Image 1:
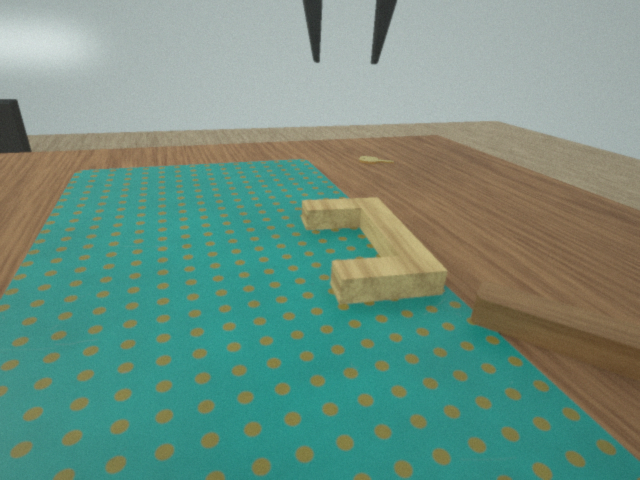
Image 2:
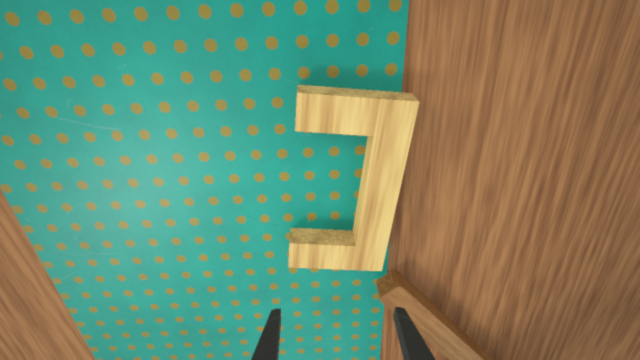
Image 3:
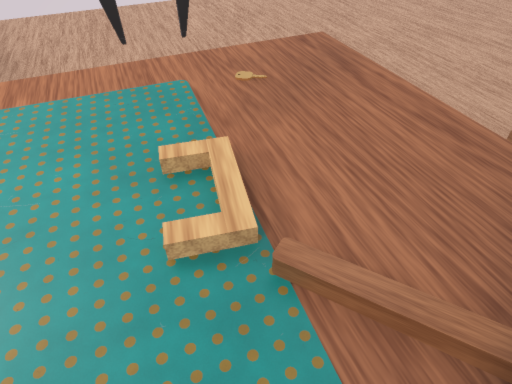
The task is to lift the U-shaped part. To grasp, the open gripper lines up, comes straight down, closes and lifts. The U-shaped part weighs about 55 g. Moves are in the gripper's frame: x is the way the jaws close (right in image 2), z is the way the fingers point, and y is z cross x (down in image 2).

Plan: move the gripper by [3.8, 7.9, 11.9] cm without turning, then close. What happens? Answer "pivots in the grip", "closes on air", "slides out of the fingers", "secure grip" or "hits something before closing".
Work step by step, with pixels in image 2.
Open fingertips: [346, 254] and [397, 254]
Their height above the table: 1.3 cm
Way in: a finger hits the U-shaped part at [347, 261].
Answer: hits something before closing

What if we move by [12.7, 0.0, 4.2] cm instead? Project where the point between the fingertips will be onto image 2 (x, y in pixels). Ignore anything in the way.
[611, 233]

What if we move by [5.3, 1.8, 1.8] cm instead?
[461, 304]

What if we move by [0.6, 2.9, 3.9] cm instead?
[342, 287]
